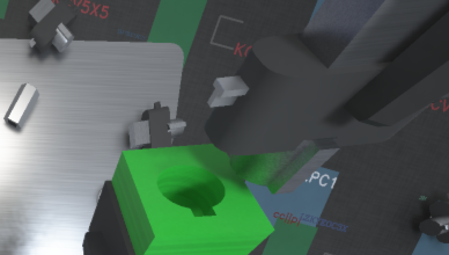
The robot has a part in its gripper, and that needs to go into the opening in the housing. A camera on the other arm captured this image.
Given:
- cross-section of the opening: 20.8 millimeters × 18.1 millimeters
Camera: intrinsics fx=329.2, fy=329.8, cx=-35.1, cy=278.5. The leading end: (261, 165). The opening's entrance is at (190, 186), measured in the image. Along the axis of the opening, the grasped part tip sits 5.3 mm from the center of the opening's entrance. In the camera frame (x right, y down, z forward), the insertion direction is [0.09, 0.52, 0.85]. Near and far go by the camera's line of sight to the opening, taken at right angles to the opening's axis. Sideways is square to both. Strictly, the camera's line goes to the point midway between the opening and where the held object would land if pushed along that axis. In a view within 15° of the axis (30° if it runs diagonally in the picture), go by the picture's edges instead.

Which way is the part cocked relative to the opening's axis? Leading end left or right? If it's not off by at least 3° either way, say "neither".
neither
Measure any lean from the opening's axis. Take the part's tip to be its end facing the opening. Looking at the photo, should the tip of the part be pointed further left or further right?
It should be pointed further right.
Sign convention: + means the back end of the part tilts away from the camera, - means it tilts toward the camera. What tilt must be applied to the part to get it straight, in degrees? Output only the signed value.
+1.9
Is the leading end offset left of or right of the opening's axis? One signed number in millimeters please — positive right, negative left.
11.7
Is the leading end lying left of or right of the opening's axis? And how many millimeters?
Right, 11.7 mm
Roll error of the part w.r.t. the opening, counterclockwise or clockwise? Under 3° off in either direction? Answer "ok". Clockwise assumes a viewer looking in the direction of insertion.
ok
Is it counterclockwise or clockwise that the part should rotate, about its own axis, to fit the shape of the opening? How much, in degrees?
Clockwise, 1.7°
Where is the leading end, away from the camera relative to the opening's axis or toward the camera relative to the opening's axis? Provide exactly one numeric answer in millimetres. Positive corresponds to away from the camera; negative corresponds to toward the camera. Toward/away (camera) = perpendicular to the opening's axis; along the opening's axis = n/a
11.8
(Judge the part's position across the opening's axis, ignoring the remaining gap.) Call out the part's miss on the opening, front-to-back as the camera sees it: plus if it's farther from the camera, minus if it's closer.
+11.8 mm
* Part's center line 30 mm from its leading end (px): (366, 47)
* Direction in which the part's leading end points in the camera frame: [0.09, 0.48, 0.87]
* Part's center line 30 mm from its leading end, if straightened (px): (362, 43)
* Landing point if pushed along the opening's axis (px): (249, 180)
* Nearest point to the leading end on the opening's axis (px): (199, 171)
